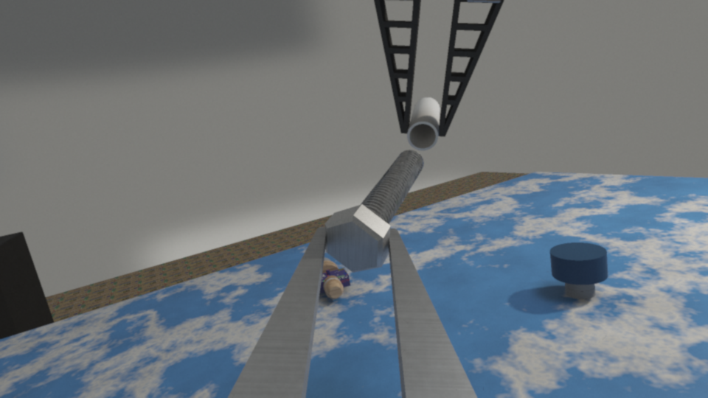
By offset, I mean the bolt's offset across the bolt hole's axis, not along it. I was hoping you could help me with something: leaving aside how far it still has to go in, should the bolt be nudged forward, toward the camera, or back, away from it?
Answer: forward
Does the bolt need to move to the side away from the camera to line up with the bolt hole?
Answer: No
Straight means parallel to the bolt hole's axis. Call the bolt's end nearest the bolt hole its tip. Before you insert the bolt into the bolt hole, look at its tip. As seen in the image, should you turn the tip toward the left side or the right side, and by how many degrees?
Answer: The left side, 10.9 degrees
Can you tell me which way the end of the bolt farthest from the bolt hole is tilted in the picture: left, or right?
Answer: Left
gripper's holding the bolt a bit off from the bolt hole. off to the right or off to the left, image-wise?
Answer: to the left
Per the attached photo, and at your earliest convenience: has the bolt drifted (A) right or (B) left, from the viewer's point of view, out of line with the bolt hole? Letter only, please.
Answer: B
